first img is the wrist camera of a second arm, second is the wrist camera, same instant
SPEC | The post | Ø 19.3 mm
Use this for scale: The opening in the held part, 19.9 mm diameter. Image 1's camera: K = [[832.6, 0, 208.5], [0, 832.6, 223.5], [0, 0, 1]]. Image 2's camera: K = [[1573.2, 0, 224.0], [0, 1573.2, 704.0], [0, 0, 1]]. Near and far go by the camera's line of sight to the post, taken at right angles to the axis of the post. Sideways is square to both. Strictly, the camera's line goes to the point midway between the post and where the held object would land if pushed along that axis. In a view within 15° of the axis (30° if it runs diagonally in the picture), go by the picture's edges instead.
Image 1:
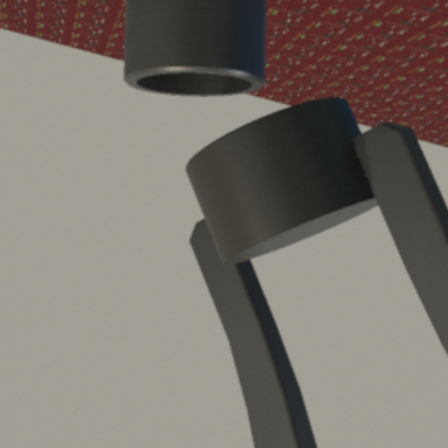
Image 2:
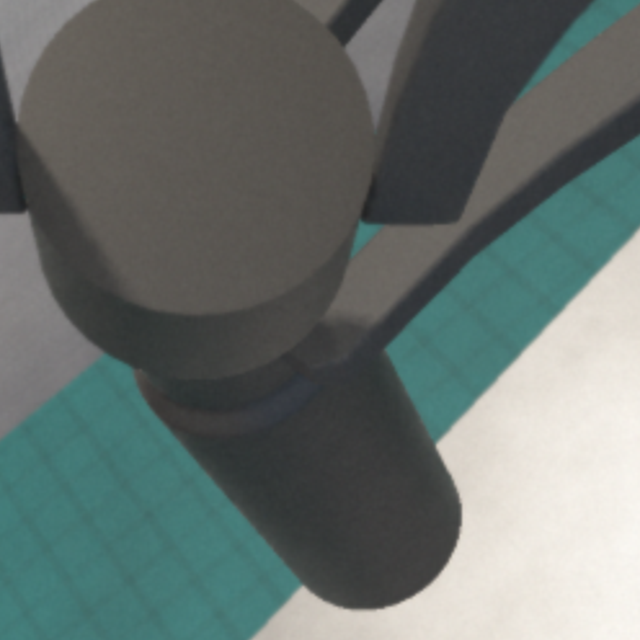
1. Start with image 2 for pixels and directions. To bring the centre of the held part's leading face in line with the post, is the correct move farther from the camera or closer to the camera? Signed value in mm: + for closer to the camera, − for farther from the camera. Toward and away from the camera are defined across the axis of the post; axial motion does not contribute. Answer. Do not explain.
-10.0
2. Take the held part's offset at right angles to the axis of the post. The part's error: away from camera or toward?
Toward the camera.
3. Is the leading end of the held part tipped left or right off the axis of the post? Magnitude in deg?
Left, 13°
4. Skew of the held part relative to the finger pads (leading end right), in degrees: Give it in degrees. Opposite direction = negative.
0
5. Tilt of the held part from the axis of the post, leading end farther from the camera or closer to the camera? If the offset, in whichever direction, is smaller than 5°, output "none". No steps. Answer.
Farther
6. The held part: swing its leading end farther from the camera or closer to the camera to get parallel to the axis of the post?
Closer
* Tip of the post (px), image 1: (194, 84)
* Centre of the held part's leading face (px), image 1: (265, 136)
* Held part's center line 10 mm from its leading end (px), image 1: (293, 202)
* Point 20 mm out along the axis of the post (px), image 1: (191, 230)
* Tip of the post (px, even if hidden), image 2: (152, 202)
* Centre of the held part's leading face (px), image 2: (194, 227)
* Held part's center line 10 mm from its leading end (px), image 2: (195, 169)
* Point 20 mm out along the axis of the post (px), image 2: (46, 47)
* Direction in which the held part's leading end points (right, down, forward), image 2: [-0.03, 0.10, 0.99]
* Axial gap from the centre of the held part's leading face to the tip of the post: 6.7 mm
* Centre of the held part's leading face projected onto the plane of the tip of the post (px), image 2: (223, 272)
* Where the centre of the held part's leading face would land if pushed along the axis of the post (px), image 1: (266, 88)
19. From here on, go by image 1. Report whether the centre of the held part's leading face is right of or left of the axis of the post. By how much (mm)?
Right, 10.0 mm
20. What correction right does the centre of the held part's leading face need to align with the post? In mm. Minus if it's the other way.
-10.0
